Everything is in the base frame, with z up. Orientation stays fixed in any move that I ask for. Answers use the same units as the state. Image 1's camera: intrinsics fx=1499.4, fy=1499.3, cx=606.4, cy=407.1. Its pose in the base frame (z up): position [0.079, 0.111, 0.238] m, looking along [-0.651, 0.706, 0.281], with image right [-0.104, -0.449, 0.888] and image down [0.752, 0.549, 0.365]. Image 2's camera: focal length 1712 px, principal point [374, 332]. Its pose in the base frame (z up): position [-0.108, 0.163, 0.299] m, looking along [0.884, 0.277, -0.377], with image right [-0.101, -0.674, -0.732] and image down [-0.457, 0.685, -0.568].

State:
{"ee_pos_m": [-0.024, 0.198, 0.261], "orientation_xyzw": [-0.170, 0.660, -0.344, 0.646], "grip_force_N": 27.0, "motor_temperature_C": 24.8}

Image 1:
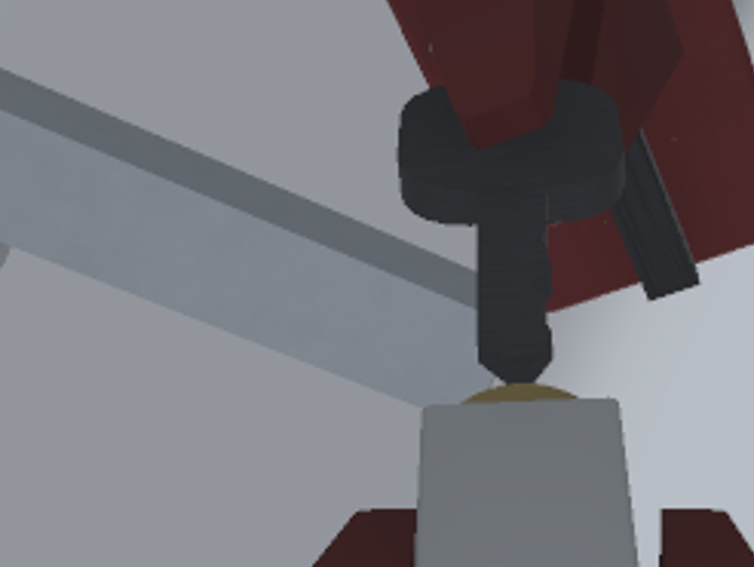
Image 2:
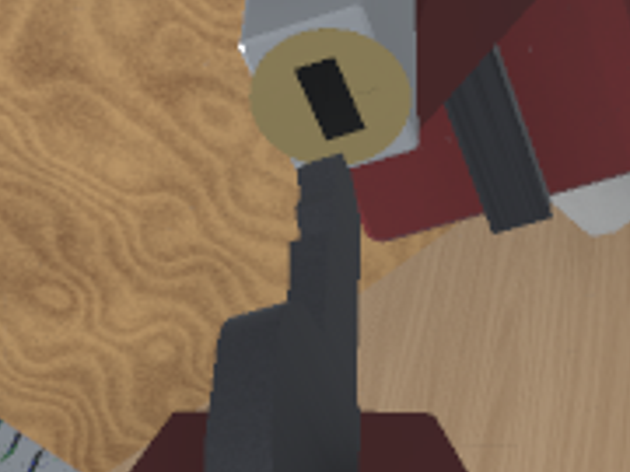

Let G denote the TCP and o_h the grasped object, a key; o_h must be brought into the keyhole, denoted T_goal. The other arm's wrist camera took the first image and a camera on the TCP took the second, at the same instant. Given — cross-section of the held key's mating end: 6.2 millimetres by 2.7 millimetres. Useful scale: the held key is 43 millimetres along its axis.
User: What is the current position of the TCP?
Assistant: [-0.024, 0.198, 0.261]

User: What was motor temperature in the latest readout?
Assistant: 24.8 C
